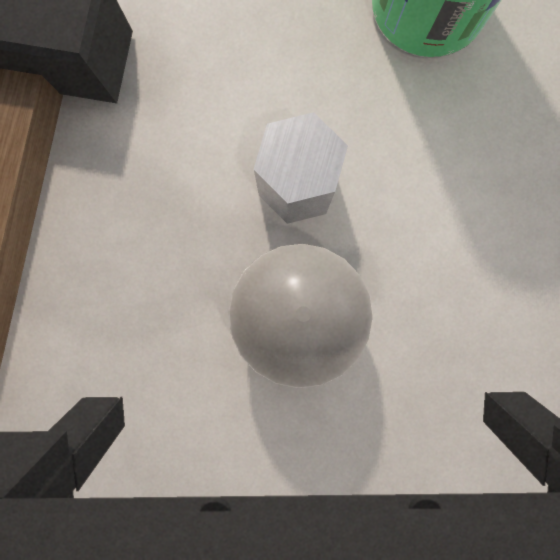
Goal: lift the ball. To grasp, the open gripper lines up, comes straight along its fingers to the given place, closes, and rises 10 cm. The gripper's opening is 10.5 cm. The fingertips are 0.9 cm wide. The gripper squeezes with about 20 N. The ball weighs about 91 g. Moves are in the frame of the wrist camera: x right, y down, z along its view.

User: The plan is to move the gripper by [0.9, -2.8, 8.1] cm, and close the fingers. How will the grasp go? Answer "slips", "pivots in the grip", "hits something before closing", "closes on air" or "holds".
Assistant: holds

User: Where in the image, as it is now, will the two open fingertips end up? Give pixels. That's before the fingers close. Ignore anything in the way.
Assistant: [204, 301] and [423, 298]

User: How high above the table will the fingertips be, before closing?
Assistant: 2.9 cm
